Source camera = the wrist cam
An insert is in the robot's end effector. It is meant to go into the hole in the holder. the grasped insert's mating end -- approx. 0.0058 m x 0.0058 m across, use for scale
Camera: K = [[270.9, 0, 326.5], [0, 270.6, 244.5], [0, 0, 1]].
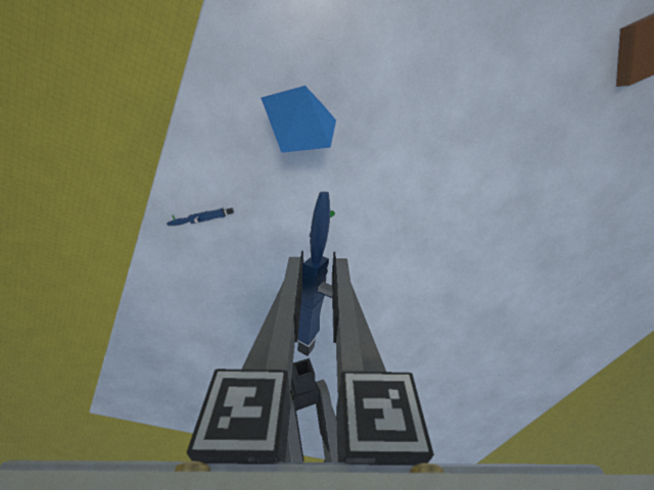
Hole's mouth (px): (303, 367)
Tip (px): (305, 350)
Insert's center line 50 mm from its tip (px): (316, 262)
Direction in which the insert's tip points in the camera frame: [-0.12, 0.86, 0.49]
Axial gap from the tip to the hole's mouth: 9.1 mm
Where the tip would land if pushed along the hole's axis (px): (305, 362)
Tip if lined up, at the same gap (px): (303, 355)
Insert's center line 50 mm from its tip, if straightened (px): (305, 264)
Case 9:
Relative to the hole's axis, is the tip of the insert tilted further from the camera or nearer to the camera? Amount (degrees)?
Nearer, 1°
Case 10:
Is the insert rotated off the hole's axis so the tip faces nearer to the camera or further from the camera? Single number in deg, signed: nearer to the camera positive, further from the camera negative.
1
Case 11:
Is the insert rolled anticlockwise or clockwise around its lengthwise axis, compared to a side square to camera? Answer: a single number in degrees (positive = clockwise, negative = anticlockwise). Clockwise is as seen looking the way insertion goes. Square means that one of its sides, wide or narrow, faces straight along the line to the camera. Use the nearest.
27
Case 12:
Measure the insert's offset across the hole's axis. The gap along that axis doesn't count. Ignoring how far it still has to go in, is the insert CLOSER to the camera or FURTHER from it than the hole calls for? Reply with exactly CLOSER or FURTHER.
FURTHER
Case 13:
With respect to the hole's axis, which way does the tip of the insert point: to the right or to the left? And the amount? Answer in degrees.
Left, 5°
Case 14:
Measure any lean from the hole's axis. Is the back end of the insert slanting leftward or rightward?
It slants rightward.
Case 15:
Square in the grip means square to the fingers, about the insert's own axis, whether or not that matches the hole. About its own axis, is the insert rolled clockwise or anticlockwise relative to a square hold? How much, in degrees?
Clockwise, 29°
